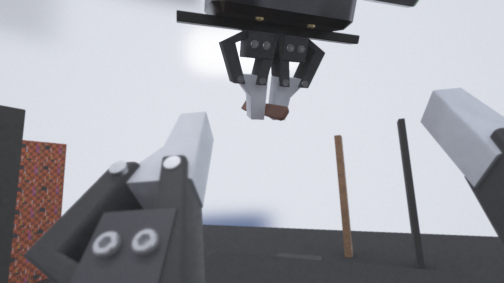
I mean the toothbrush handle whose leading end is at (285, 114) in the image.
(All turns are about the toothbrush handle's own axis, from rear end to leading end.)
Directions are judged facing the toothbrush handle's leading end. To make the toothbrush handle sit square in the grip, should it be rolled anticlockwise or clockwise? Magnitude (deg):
29° anticlockwise
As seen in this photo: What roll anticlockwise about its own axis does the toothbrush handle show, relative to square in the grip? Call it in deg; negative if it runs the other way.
-29
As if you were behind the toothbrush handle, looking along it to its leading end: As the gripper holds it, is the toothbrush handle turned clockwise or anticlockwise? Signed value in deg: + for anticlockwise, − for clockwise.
29
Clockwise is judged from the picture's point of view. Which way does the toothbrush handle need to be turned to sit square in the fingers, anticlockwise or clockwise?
anticlockwise
